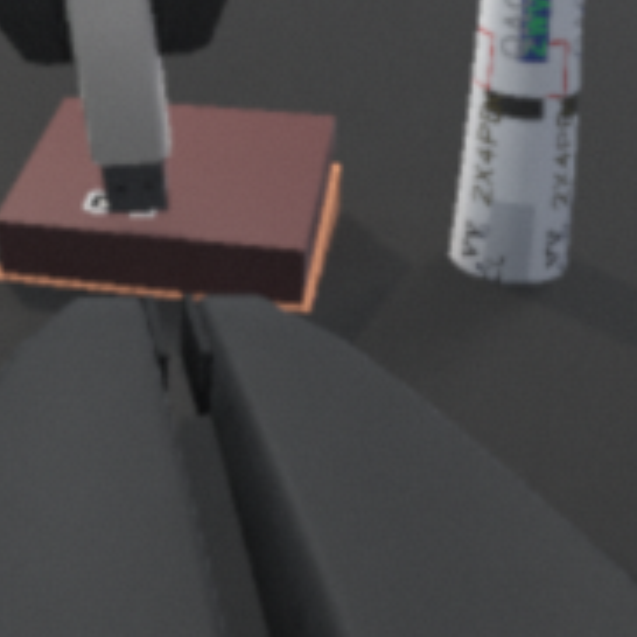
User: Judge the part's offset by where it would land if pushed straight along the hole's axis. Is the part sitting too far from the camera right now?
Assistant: No
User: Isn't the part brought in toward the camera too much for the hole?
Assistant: Yes
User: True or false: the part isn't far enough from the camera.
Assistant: True
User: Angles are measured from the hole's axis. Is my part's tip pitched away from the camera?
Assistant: No.
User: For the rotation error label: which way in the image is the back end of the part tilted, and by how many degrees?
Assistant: Left, 4°
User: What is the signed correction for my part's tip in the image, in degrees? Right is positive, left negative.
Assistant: -4°
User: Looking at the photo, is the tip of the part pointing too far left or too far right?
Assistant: It's pointing too far right.
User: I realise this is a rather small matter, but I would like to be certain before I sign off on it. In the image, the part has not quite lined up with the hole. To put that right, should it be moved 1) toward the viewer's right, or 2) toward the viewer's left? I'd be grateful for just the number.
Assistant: 2
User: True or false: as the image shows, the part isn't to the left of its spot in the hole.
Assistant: True
